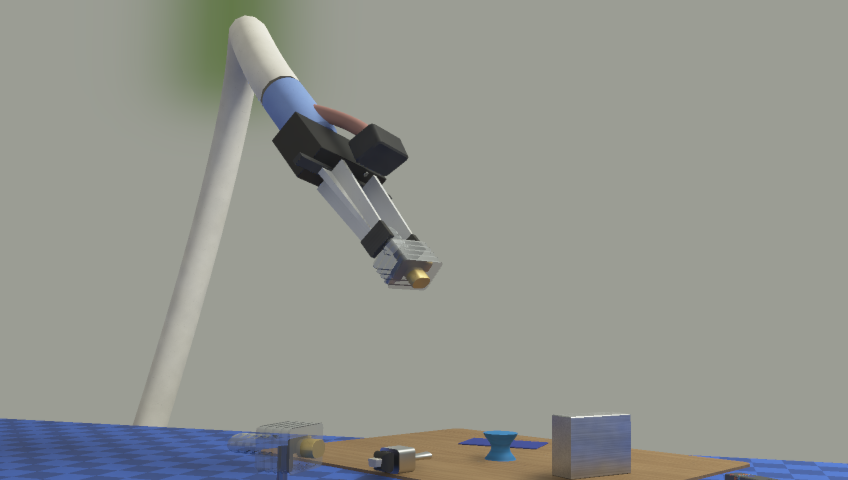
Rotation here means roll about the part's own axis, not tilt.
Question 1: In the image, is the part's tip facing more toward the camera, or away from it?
toward

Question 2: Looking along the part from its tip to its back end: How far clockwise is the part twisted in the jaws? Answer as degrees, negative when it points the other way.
-13

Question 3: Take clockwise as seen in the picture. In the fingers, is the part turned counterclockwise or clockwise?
counterclockwise

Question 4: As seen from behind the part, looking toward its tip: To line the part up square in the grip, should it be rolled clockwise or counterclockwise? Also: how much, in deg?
counterclockwise, 13°

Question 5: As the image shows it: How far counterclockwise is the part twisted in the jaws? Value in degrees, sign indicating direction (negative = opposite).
13
